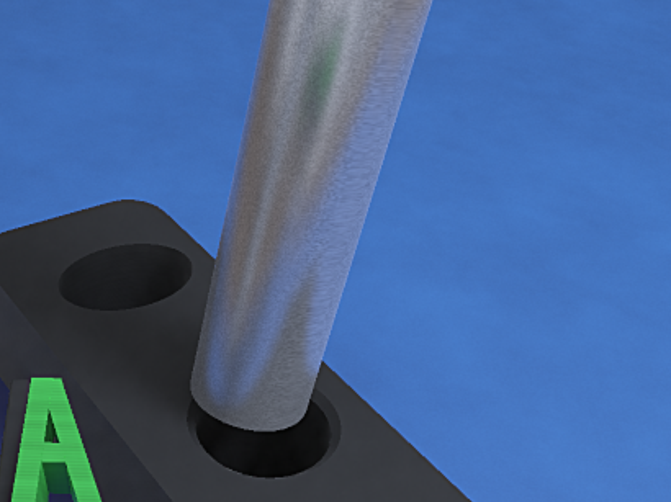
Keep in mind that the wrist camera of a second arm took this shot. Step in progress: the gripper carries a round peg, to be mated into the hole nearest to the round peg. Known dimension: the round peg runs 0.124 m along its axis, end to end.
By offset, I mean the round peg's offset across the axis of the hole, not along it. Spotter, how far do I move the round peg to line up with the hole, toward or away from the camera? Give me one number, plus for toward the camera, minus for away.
+6 mm
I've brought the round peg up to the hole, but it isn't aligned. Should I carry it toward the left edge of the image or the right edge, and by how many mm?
The right edge, 4 mm
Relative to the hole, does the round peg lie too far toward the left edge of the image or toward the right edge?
It lies too far toward the left edge.
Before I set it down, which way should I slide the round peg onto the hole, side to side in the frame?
Right
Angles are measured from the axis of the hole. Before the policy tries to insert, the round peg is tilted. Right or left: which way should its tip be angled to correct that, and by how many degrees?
Right, 6 degrees
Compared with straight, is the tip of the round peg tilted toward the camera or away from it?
The tip is tilted 8° toward the camera.
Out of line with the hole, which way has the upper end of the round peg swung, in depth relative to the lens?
Away from the lens
